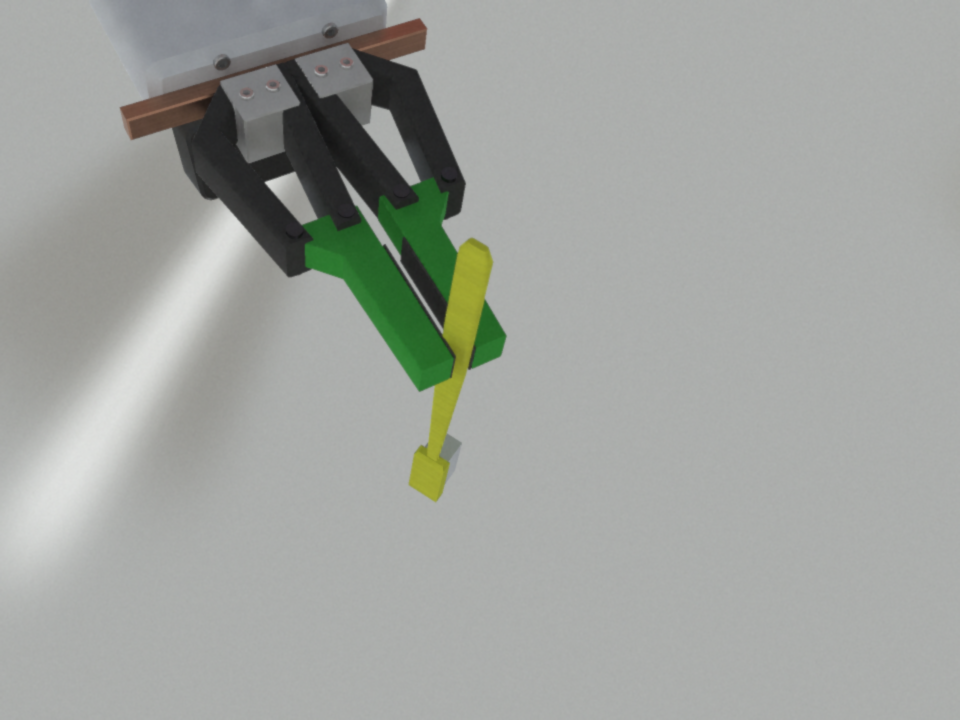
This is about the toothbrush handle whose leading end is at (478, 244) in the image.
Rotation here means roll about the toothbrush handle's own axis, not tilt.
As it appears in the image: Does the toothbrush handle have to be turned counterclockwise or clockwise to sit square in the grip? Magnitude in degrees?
28 degrees clockwise
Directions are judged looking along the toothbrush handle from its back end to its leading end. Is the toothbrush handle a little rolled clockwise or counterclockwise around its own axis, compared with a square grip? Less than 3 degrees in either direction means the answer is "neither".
Clockwise
